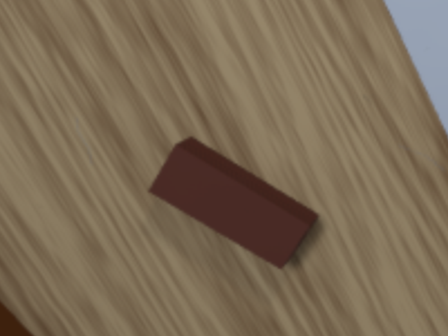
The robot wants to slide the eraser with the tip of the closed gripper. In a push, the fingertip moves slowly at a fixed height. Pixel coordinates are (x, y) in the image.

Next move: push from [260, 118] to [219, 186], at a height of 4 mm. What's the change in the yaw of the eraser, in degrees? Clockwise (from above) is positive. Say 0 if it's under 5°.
-32

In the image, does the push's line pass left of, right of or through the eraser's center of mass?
Left of it

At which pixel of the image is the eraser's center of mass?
[236, 203]

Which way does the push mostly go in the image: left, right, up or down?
down
